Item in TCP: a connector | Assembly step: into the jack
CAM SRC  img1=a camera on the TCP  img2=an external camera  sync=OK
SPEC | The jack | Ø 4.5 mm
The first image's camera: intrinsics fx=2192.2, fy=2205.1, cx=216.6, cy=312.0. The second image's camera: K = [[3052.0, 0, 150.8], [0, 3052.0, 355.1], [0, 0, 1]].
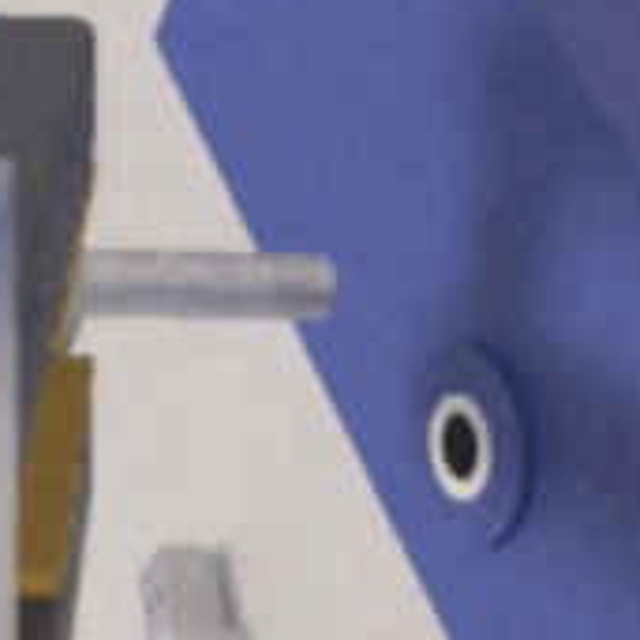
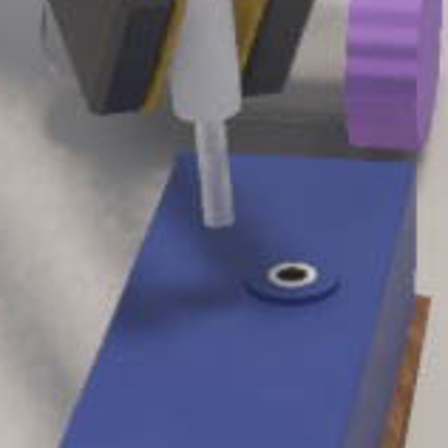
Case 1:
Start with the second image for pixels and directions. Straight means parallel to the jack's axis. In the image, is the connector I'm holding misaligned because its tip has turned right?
Yes
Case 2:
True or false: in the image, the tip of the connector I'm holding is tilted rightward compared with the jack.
True
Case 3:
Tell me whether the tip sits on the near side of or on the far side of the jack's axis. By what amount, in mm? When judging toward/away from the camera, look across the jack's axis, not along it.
near side, 5 mm
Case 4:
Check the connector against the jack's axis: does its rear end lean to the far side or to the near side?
near side
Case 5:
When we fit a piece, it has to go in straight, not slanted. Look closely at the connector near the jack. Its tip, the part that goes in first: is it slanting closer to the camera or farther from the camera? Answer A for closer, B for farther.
B
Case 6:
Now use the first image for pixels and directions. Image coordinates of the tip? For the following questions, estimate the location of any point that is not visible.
(326, 287)
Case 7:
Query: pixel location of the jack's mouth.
(460, 446)
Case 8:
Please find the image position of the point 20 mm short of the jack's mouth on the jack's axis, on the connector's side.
(179, 476)
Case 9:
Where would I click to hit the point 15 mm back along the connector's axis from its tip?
(101, 282)
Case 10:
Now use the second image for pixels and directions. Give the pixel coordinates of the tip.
(219, 224)
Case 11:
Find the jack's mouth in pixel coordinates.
(292, 274)
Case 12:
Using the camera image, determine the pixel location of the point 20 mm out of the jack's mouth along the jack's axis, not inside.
(290, 145)
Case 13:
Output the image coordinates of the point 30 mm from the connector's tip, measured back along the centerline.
(199, 25)
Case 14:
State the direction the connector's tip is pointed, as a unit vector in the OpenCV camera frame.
[0.10, 0.85, 0.52]
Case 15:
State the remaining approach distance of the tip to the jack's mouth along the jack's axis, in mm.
11 mm
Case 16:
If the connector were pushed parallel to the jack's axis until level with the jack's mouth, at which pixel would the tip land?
(221, 292)
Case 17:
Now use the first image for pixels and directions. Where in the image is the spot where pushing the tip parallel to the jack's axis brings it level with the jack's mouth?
(473, 278)
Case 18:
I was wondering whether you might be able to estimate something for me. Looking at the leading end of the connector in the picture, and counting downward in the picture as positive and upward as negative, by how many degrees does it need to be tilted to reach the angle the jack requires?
-4°
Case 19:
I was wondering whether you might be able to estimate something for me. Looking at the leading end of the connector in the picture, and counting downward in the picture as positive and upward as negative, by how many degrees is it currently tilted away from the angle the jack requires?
+4°
